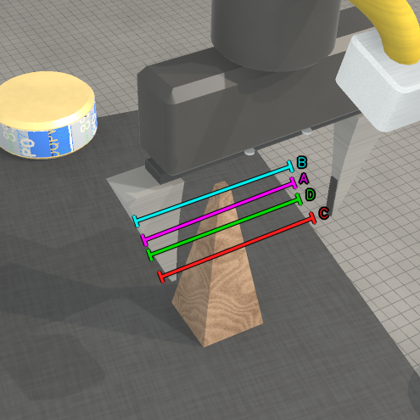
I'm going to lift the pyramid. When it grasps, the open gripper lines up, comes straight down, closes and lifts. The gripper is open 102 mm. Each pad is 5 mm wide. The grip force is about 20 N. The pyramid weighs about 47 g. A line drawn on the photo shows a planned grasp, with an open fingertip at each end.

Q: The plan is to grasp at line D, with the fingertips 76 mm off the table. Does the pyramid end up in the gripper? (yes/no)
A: yes
